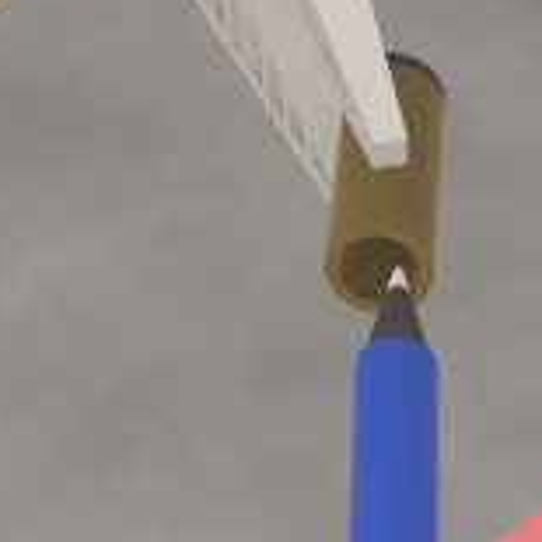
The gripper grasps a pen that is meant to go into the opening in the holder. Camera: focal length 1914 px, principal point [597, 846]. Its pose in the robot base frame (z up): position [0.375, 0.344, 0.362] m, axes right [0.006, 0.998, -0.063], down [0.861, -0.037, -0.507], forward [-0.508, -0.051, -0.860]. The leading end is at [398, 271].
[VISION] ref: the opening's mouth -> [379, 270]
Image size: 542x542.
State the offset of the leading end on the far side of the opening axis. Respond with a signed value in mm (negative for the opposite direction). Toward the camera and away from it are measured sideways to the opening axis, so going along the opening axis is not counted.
-4.8
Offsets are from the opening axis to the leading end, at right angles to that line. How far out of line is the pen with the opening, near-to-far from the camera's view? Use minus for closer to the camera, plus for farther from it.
-4.8 mm
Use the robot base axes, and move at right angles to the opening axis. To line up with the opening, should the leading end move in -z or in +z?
-z
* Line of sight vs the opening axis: 40°
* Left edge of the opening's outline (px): [337, 265]
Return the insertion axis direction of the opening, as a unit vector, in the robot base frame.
[-1.00, 0.00, -0.06]
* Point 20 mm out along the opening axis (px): [368, 390]
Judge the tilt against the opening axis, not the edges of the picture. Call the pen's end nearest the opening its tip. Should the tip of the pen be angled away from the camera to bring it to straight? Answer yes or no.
yes
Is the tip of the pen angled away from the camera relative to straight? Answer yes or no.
no
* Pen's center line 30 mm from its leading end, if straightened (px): [382, 460]
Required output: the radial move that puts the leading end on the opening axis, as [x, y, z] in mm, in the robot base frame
[0.2, -3.2, -4.2]
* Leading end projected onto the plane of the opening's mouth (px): [401, 240]
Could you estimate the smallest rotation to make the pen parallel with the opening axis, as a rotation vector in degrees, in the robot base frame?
[0, -2, -2]
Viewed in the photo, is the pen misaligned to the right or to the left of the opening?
Right
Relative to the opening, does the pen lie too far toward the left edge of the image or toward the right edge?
It lies too far toward the right edge.
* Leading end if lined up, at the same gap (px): [376, 302]
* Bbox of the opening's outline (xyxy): [337, 236, 421, 303]
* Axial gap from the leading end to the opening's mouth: 5.4 mm
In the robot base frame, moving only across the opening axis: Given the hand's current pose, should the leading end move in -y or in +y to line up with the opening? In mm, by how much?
-y, 3.2 mm
